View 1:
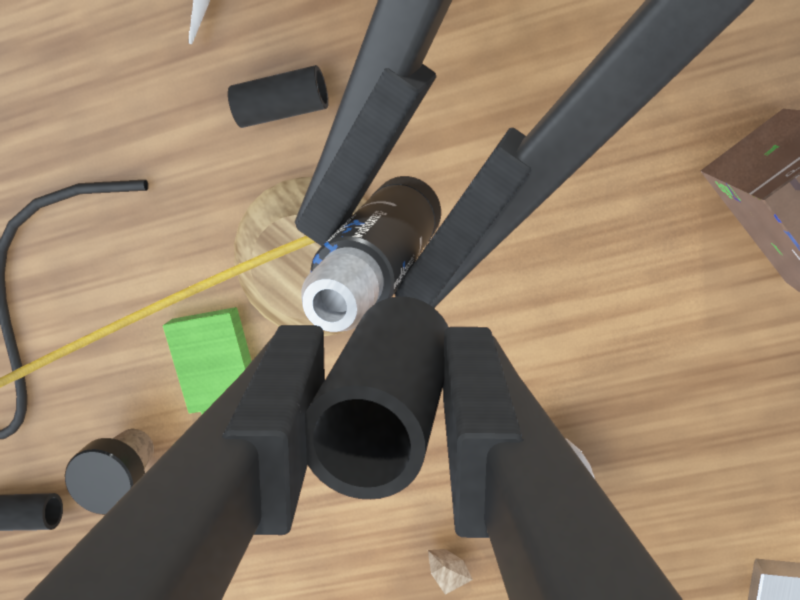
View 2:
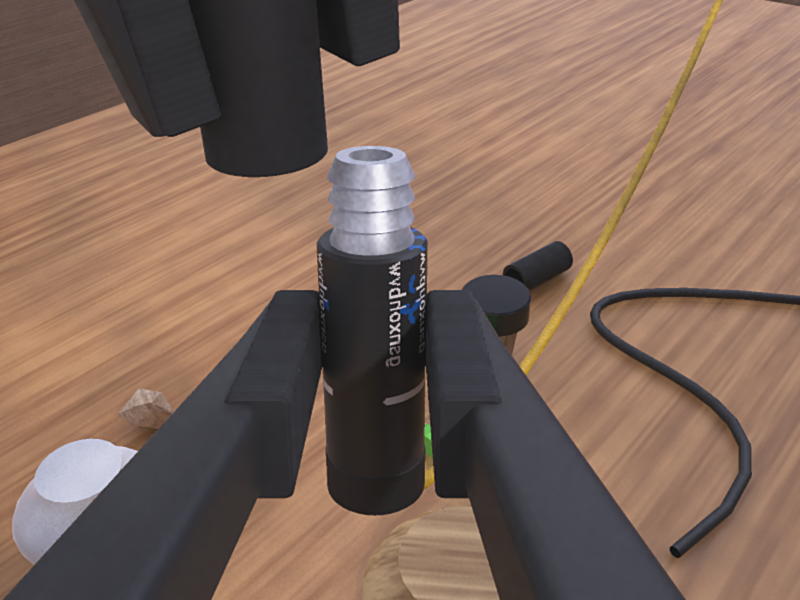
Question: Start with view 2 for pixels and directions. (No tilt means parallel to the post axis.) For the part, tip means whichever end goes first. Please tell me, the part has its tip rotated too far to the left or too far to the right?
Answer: Too far to the right.

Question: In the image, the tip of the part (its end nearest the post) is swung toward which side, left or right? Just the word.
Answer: right

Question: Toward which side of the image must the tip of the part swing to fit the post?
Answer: Left

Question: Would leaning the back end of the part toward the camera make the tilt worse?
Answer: Yes

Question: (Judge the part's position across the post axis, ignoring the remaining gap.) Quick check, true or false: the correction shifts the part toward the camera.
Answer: False

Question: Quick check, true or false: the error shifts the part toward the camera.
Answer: True

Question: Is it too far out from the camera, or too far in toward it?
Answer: Too far in toward the camera, 1.7 mm.

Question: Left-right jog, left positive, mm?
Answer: -15.9 mm
